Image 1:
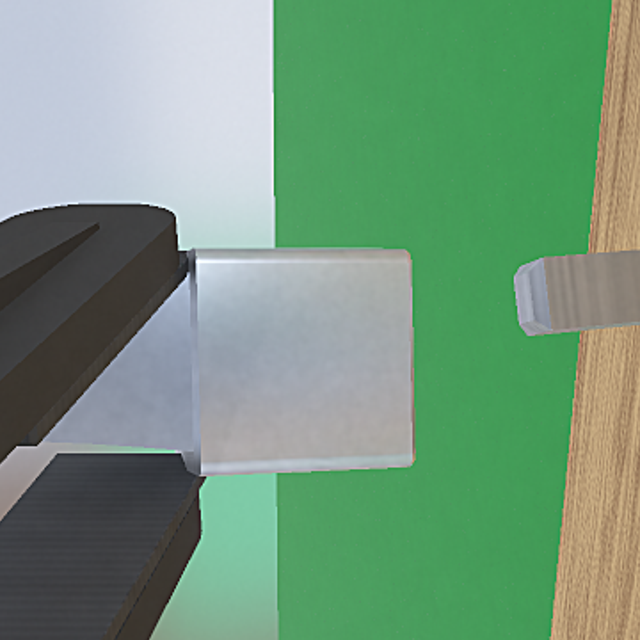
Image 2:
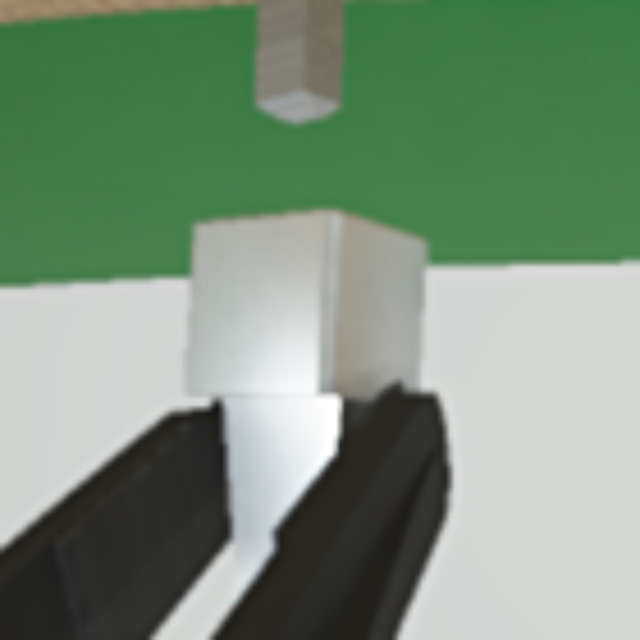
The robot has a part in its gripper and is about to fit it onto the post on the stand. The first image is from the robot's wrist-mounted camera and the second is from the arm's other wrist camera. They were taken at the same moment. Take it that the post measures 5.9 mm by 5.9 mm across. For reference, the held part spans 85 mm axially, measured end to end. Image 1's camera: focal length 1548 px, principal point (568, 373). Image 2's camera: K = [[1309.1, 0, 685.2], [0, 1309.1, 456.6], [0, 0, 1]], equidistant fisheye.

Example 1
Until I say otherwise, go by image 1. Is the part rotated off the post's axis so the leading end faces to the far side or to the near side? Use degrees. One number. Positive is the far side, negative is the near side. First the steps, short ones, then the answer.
If it were straight, the part would be seen about 76° from end-on
It's seen about 76° from end-on
Its back end leans 76 - 76 = 0°
Final answer: 0
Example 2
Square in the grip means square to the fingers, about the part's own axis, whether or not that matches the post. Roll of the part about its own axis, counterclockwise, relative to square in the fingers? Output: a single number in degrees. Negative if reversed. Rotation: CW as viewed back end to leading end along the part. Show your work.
Across its leading end, its midline runs from (385, 254) to (390, 461)
Square in the fingers, that would run from (393, 257) to (382, 455)
So it's rolled about 17° counterclockwise
Final answer: 17
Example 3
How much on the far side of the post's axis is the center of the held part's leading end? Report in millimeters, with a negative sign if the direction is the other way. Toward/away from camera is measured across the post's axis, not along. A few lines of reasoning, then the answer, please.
Image 1: leading end at (388, 358), post at (523, 298)
Image 2: leading end at (312, 231), post at (298, 114)
Let g be the gap along the axis, d the offset away from image 1's camera, and s the offset downward in image 1
s ≈ 3.6 mm
In image 1 it looks 10.8 mm out along the axis: 0.94 g + 0.33 d - 0.01 s = 10.8
In image 2 it looks 1.5 mm across the axis (right is positive): 0.58 d + 0.81 s = 1.5
Solving: g = 12.4 mm, d = -2.4 mm
Final answer: -2.4
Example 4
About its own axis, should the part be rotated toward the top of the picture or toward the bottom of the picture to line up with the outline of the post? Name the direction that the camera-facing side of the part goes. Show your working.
Across its leading end, its midline runs from (385, 254) to (390, 461)
Matched to the post, that would run from (384, 255) to (392, 461)
So it's rolled about 4° toward the bottom of the picture
Final answer: Up
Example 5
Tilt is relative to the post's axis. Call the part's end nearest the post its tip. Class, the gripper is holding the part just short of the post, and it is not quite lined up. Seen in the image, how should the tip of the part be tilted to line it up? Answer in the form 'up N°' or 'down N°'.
up 5°
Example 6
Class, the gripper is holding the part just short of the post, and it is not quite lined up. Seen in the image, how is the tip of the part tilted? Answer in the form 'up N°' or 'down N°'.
down 5°
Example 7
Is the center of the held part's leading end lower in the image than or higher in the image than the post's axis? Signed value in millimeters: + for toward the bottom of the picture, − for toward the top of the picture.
3.6
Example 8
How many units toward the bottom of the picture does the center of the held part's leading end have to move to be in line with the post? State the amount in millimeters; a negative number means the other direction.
-3.6
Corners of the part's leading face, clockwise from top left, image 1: (362, 261), (412, 247), (417, 467), (366, 455)
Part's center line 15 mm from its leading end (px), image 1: (188, 362)
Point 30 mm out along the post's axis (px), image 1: (144, 333)
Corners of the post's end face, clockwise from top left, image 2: (269, 113), (301, 105), (326, 115), (294, 123)
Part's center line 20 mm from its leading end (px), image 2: (301, 454)
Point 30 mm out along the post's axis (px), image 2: (298, 431)
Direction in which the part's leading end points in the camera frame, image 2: [0.03, -1.00, 0.02]
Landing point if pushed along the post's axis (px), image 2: (314, 100)
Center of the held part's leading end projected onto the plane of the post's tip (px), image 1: (538, 342)
